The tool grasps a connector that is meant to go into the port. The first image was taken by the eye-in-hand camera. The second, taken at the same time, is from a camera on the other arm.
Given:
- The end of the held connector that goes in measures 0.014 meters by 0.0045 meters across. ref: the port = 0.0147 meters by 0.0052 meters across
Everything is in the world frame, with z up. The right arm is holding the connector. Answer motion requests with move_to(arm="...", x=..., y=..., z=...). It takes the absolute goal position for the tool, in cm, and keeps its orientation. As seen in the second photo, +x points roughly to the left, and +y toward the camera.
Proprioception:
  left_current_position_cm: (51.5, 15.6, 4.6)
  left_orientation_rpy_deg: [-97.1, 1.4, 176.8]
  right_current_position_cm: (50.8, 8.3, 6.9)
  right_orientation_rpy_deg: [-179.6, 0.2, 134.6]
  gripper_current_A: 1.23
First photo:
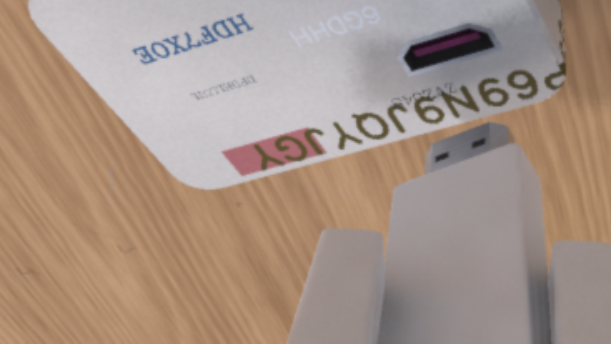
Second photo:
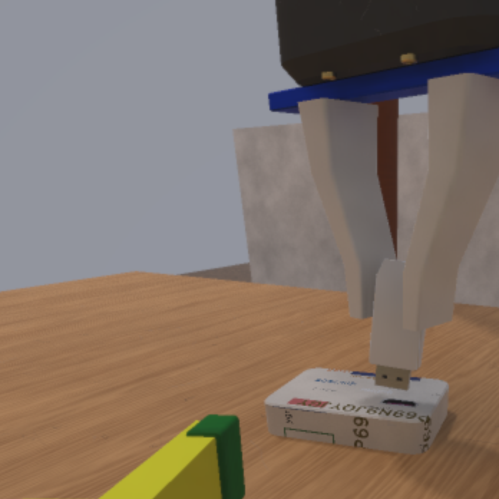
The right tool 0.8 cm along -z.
move_to(arm="right", x=50.8, y=8.3, z=6.1)
